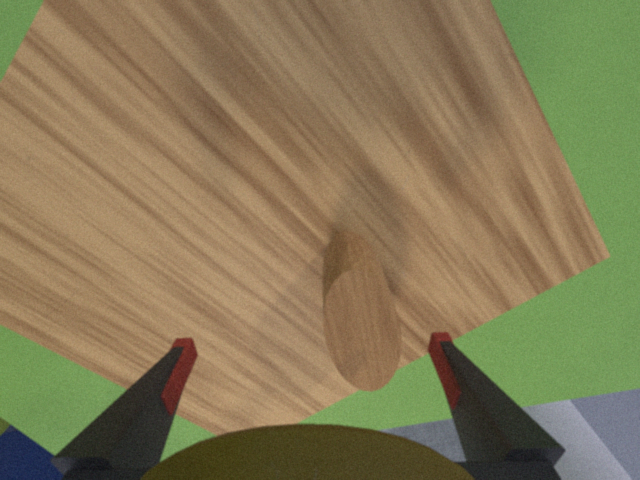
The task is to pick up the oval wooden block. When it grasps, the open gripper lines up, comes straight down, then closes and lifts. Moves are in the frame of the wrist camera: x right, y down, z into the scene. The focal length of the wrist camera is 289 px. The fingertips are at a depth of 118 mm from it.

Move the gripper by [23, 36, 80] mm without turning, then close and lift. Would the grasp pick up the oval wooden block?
No

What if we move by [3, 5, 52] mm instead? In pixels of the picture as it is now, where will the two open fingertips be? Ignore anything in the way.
[239, 322] and [401, 318]
